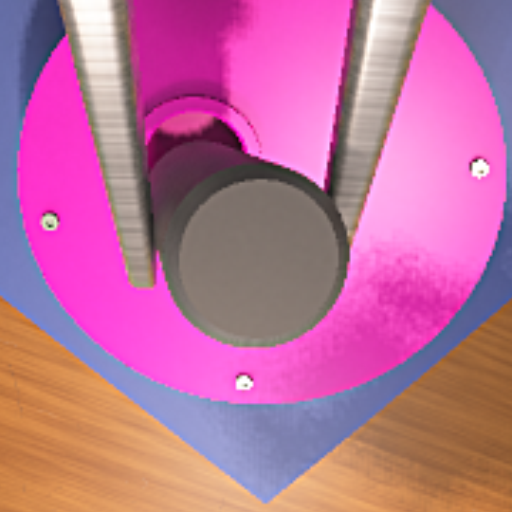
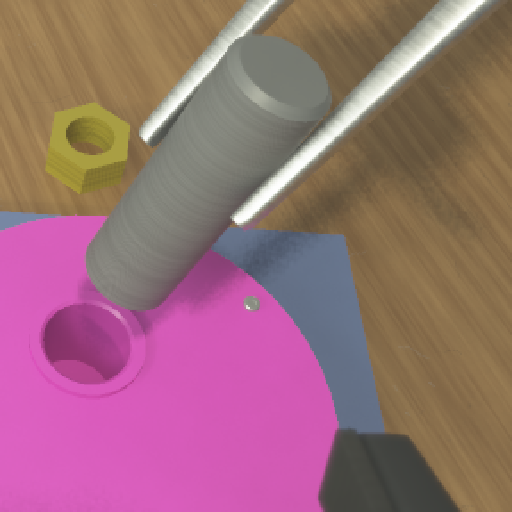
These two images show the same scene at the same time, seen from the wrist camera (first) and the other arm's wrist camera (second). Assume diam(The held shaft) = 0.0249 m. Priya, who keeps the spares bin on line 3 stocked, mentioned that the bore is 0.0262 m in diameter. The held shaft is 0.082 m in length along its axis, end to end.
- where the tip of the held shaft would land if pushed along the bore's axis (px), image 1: [207, 150]
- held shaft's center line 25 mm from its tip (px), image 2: [165, 221]
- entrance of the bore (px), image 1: [194, 161]
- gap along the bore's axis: 38.9 mm
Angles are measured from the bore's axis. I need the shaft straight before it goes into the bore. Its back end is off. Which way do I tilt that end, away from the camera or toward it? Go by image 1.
Away from the camera.
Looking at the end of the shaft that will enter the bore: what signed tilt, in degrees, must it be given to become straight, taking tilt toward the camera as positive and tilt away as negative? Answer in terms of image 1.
14°
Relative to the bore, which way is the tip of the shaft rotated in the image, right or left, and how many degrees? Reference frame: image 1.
Left, 6 degrees
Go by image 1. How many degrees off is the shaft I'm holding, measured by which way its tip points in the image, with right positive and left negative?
-6°
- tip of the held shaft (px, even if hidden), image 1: [200, 197]
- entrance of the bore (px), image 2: [87, 340]
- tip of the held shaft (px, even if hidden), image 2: [125, 274]
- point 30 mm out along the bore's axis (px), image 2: [102, 288]
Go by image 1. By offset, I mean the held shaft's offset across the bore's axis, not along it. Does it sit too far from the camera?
No.
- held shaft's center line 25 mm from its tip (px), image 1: [212, 210]
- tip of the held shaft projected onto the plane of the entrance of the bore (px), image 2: [103, 342]
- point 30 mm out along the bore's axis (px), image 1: [187, 198]
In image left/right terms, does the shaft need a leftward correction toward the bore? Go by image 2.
Yes
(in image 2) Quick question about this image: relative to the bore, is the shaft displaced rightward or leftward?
It's displaced rightward.
